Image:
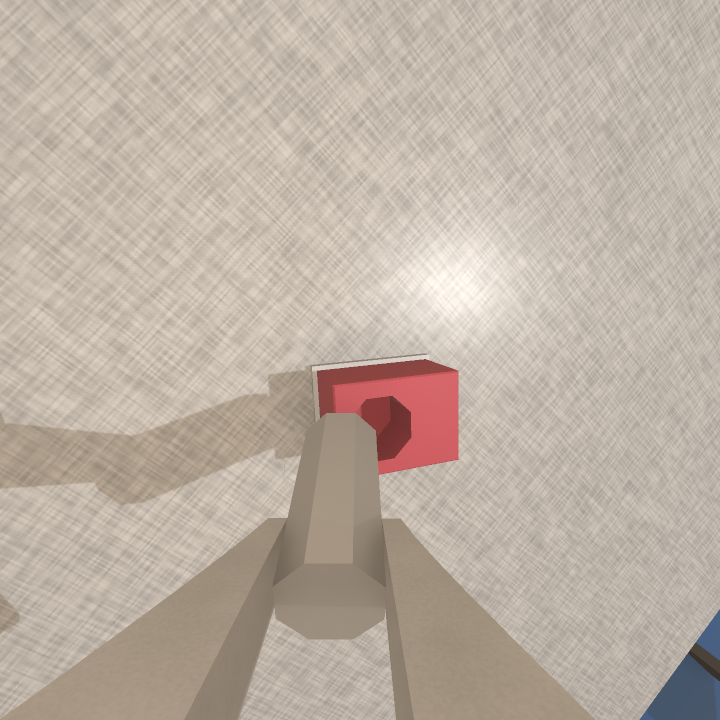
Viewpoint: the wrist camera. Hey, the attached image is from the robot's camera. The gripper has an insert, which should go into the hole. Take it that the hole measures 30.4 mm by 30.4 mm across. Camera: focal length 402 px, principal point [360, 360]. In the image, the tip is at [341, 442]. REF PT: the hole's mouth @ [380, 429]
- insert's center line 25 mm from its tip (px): [338, 481]
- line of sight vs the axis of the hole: 28°
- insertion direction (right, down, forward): [-0.30, -0.16, 0.94]
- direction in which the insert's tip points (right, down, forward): [0.00, -0.39, 0.92]
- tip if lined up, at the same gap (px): [386, 434]

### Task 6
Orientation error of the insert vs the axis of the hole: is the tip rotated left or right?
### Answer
right

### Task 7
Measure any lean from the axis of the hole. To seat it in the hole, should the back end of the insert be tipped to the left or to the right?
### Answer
right

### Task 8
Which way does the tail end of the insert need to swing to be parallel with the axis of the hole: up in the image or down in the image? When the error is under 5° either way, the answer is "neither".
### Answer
up

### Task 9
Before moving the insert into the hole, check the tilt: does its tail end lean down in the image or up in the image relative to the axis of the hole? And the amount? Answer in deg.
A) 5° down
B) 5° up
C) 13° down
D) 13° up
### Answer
C

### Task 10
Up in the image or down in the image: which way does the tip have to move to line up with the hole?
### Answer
up

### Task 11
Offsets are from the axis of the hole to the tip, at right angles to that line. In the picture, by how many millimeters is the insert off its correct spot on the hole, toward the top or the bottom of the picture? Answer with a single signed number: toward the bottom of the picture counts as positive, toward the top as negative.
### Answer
+1.2 mm
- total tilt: 22°
